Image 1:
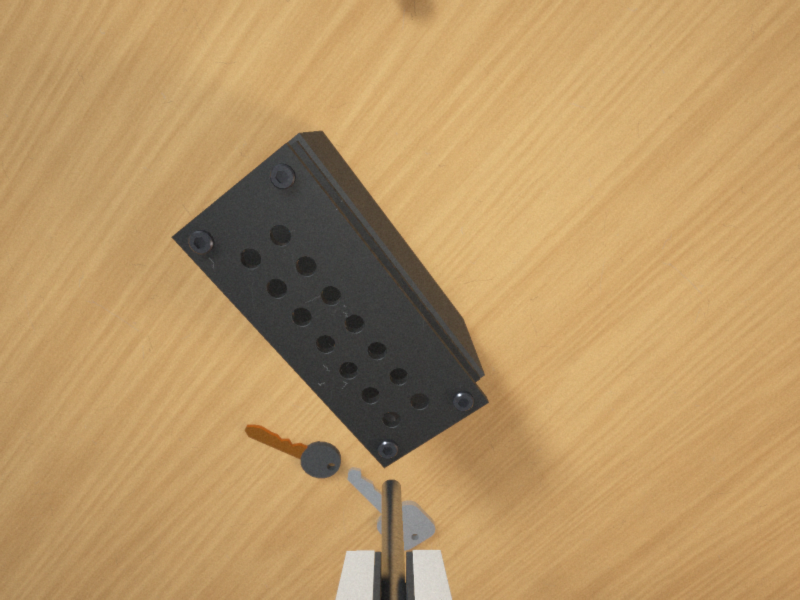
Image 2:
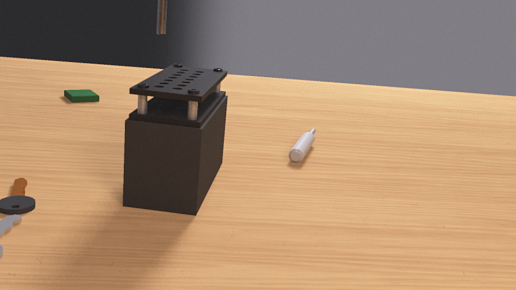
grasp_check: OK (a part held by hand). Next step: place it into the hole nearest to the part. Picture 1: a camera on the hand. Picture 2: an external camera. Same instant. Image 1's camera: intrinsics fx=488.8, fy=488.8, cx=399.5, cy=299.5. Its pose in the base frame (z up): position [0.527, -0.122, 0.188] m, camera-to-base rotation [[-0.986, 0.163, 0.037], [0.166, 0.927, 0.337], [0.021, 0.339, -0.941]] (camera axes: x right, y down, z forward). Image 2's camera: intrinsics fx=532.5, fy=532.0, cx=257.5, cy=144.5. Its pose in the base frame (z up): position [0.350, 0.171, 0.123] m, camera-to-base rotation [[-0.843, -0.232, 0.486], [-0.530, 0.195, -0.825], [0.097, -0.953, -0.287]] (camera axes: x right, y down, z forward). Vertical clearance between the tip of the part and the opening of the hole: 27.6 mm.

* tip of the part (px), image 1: (391, 486)
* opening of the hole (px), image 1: (391, 419)
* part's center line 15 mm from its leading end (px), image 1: (392, 536)
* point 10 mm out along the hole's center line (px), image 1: (391, 440)
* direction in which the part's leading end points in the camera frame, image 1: [-0.03, -0.34, 0.94]
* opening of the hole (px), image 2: (158, 86)
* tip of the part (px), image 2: (160, 34)
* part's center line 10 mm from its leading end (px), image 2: (161, 14)
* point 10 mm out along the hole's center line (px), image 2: (159, 67)
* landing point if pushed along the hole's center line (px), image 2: (158, 86)
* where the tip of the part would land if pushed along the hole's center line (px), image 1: (390, 420)
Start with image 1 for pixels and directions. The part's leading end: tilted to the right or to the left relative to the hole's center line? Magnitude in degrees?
1° left
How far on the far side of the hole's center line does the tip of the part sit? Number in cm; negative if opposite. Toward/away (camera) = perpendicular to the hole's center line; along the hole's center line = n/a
0.01
